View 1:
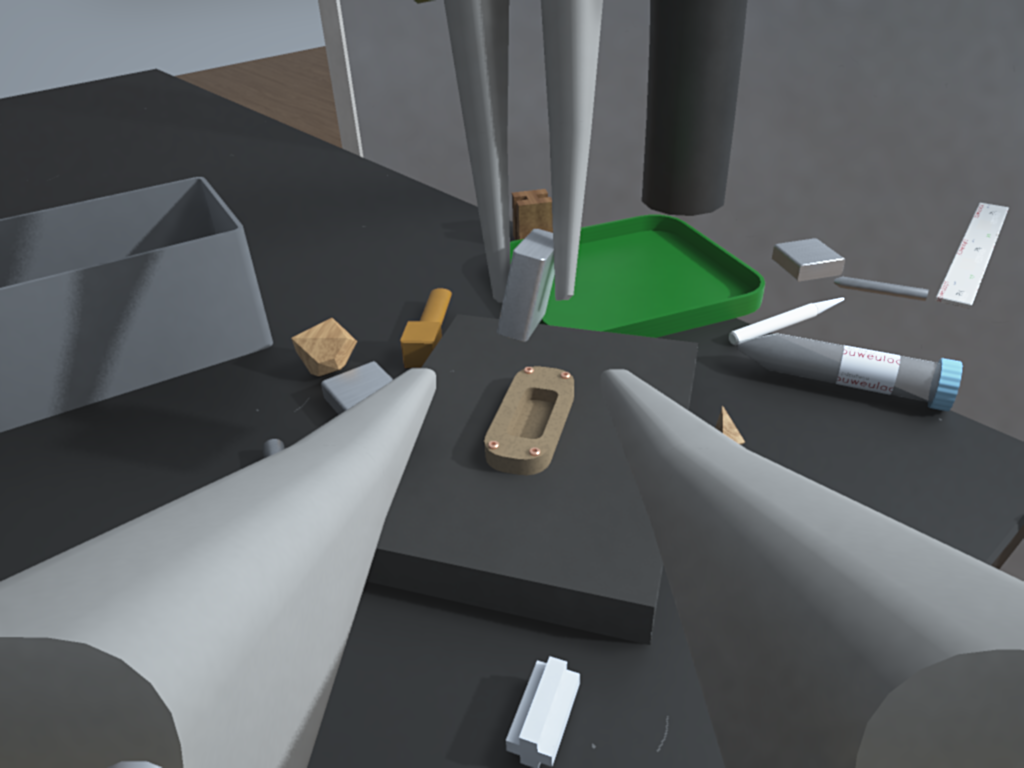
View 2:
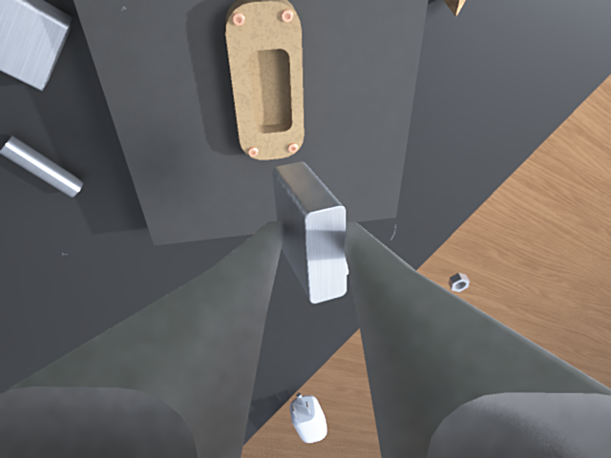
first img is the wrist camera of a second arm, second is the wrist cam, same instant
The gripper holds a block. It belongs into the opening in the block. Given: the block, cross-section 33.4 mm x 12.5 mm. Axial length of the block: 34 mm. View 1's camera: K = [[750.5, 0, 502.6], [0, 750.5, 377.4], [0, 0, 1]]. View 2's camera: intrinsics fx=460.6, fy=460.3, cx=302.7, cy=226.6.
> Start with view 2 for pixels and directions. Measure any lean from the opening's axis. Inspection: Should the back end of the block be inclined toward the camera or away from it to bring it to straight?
The back end should be inclined 8° away from the camera.
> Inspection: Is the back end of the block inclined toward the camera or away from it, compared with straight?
The back end is inclined 8° toward the camera.
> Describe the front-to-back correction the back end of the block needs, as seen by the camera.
Leaning away from the camera
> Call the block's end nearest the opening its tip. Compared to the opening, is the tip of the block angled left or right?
Left.
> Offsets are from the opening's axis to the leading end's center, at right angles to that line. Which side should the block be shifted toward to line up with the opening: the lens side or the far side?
the lens side
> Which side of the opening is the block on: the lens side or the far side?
the far side
